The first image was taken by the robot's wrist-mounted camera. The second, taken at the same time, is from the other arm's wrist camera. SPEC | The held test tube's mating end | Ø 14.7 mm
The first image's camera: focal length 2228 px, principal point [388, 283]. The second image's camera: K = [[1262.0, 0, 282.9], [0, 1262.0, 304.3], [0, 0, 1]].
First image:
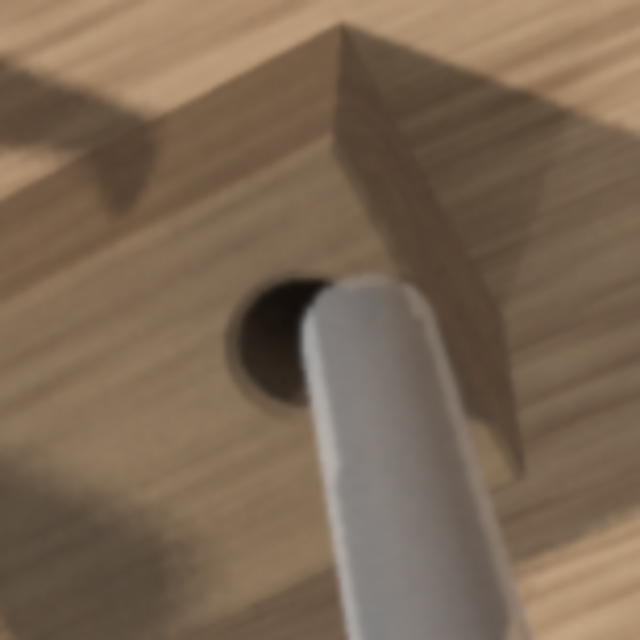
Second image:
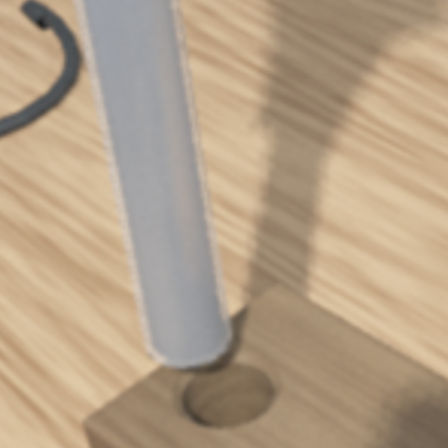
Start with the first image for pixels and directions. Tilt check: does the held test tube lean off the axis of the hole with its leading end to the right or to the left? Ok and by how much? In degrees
Left, 6 degrees
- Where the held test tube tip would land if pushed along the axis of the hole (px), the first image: [369, 314]
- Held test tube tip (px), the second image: [189, 344]
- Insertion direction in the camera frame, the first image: [0.00, -0.34, 0.94]
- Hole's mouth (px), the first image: [307, 347]
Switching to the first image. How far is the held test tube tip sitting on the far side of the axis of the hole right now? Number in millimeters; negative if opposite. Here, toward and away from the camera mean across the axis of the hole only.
-4
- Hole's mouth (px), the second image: [226, 388]
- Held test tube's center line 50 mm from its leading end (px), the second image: [140, 74]
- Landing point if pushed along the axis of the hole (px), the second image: [194, 368]
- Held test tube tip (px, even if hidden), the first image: [368, 333]
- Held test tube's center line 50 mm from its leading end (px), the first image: [419, 550]
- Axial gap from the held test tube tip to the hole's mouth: 6 mm
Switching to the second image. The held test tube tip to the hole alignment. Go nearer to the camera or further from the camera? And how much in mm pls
Nearer, 6 mm
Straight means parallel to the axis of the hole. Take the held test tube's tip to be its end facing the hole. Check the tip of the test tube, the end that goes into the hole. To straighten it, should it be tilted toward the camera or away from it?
Away from it
